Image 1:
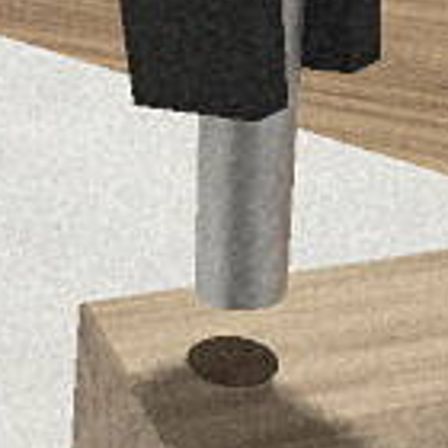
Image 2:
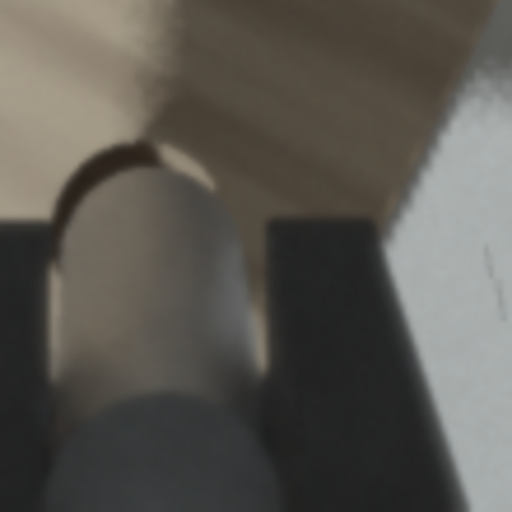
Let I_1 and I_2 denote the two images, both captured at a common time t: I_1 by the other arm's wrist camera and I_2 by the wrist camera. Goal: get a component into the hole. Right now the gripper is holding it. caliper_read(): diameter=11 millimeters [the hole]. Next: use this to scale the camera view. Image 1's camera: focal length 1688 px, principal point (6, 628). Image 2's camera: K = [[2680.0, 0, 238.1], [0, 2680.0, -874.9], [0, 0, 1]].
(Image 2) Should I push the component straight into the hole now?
No. Tilt the component's back end 5 degrees up in the image, pivoting on its leading end. Move the component 1 mm left. Then push it straight in.
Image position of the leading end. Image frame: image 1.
(240, 288)
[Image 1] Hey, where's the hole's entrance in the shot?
(232, 361)
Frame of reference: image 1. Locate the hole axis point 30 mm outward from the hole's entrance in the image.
(262, 125)
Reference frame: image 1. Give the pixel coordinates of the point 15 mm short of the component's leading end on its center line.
(245, 164)
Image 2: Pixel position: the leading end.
(152, 261)
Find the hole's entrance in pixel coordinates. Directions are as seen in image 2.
(137, 234)
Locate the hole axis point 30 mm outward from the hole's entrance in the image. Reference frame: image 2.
(144, 342)
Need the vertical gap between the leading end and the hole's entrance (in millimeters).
10 mm
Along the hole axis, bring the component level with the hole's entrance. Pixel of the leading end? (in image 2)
(149, 228)
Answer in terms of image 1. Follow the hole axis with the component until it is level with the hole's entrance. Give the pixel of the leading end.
(231, 364)
